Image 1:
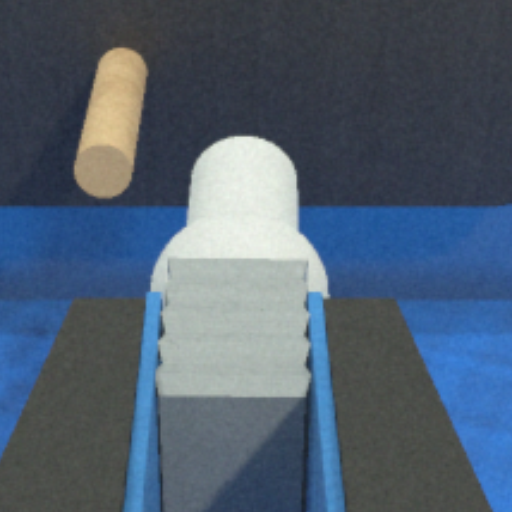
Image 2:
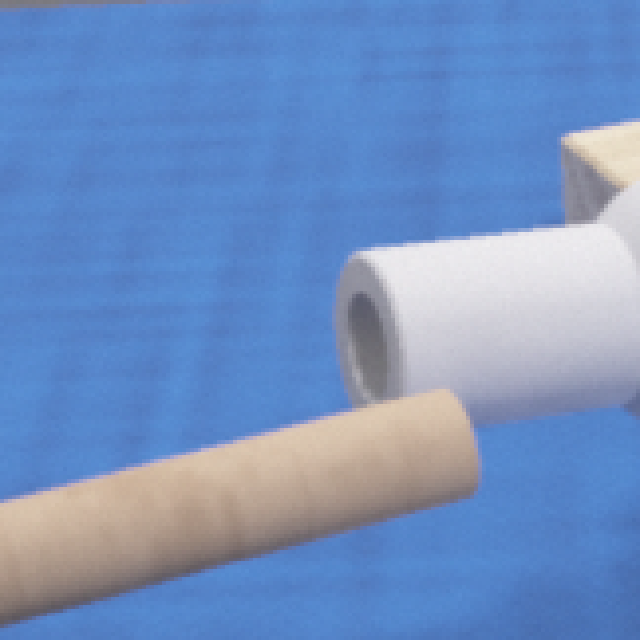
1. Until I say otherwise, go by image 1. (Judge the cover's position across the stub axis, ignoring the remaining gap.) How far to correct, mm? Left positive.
16 mm
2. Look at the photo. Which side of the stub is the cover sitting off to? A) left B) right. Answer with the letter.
B
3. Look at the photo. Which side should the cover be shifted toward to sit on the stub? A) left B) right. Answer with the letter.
A
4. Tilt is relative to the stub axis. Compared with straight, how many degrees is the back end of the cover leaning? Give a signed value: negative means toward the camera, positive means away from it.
+6°
